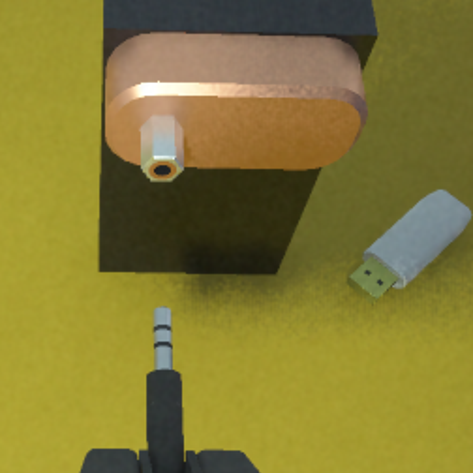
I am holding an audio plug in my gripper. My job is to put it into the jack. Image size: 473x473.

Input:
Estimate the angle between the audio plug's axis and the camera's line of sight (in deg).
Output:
61
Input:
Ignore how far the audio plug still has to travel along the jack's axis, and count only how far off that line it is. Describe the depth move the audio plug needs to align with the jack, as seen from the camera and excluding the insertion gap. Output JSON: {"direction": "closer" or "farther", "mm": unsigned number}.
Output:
{"direction": "farther", "mm": 9}
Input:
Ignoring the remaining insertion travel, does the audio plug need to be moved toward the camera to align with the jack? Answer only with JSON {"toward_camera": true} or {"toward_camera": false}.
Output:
{"toward_camera": false}
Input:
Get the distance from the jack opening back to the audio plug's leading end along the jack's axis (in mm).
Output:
40
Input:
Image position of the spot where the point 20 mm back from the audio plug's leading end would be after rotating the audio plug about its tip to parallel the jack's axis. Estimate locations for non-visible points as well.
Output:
(164, 406)
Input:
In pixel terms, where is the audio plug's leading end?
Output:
(161, 309)
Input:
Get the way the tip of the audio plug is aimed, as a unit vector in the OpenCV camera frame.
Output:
[0.01, -0.92, 0.40]
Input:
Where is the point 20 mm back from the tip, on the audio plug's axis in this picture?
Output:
(164, 406)
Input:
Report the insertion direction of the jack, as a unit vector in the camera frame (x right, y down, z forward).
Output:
[0.01, -0.92, 0.40]
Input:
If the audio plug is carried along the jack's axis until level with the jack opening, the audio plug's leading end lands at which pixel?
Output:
(157, 142)
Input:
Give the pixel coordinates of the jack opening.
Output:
(162, 170)
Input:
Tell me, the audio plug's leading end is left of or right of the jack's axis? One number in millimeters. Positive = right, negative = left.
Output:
-1
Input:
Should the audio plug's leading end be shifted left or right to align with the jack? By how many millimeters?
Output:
1 mm right
